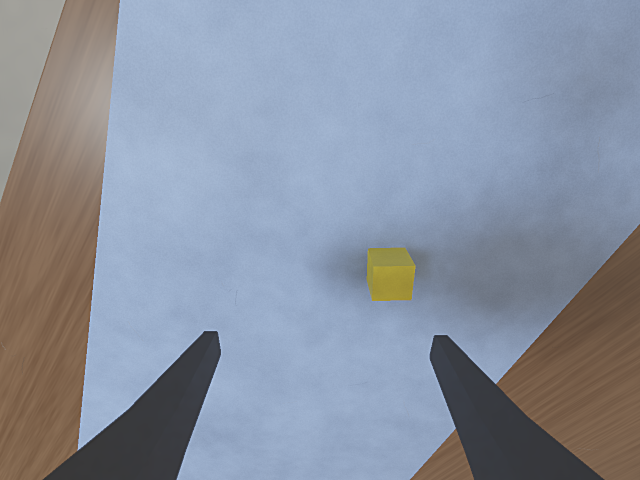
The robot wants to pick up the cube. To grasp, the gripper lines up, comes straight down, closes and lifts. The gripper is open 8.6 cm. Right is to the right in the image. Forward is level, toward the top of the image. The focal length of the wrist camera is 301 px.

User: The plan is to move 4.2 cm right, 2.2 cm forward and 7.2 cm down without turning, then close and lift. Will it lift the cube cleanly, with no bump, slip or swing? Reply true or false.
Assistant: false

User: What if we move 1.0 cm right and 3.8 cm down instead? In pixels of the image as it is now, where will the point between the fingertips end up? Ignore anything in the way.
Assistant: [344, 290]

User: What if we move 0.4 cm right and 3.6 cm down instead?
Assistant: [333, 292]
